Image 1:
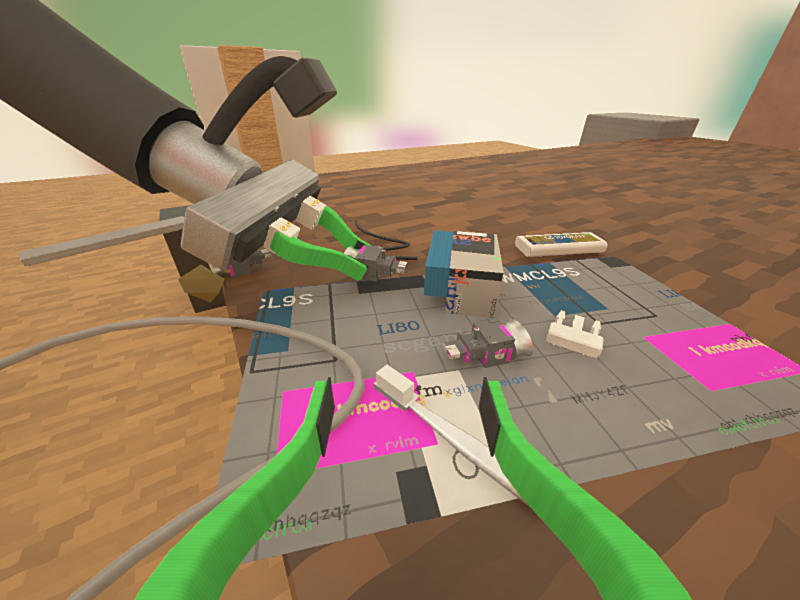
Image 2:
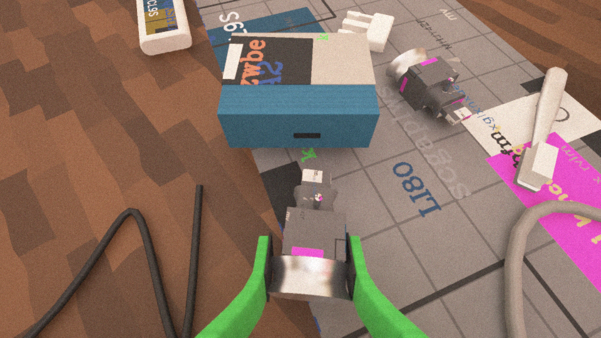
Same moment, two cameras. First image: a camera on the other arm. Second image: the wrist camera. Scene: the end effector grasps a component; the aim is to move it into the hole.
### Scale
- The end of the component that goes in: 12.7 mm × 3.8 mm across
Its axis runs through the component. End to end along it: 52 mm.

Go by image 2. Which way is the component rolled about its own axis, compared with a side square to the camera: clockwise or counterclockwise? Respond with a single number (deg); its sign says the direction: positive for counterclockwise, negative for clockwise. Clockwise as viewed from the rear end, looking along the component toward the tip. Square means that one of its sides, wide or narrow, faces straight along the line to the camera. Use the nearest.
-6

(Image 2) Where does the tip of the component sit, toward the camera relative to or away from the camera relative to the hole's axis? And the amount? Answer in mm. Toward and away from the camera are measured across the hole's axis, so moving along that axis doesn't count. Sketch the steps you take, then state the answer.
Image 2: tip at [316, 172], hole at [307, 135]
Image 1: tip at [405, 267], hole at [428, 265]
Let g be the gap along the axis, d the offset away from image 2's camera, and s the offset to the right in image 2
s ≈ 4.2 mm
In image 2 it looks 16.5 mm out along the axis: 0.8 g + 0.6 d - 0.01 s = 16.5
In image 1 it looks 4.0 mm across the axis (down is positive): 0.9 d + 0.43 s = 4.0
Solving: g = 18.8 mm, d = 2.4 mm
Answer: away, 2.4 mm

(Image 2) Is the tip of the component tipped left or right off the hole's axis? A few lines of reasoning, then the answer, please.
Tip at [316, 172]
50 mm back along its center line: [308, 292]
If it were straight, that would be at [320, 293]
The difference has a component of 11.7 px left
At about 2.78 px/mm, that's 11.7 / 2.78 = 4.2 mm
Its rear end leans asin(4.2 / 50) = 5° that way, so its tip points right
Answer: right

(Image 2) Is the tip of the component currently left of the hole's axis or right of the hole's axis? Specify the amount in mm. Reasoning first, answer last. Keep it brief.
Tip at [316, 172], hole at [307, 135]
Gap along the axis ≈ 18.8 mm
Pushed straight in, it lands at [315, 138]
Its miss has a component of 8.7 px right
Scale that way ≈ 2.08 px/mm
Offset = 8.7 / 2.08 = 4.2 mm
Answer: right, 4.2 mm

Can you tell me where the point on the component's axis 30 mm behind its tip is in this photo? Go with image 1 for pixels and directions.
[371, 263]

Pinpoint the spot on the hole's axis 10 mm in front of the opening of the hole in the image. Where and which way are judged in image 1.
[416, 264]

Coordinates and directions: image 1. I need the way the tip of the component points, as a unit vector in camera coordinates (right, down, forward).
[0.97, 0.15, -0.20]

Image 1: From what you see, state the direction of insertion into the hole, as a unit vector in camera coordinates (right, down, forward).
[0.99, 0.11, -0.14]

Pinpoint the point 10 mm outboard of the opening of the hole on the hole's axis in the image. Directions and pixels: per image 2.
[307, 153]

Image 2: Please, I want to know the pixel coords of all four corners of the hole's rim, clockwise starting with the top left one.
[293, 133], [320, 133], [320, 138], [293, 138]

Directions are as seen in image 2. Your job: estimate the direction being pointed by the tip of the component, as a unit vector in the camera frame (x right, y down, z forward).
[0.08, -0.85, 0.51]

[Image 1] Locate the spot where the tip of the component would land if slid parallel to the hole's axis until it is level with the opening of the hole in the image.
[427, 269]

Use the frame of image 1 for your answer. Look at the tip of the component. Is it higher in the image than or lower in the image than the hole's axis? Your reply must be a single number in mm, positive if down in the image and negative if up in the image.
4.0

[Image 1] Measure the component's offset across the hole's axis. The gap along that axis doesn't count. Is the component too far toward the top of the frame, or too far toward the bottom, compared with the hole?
Too far toward the bottom

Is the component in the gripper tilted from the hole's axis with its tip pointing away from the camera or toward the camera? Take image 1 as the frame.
toward

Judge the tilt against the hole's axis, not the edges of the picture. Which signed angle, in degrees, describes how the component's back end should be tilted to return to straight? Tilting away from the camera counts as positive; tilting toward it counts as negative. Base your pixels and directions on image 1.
-4°
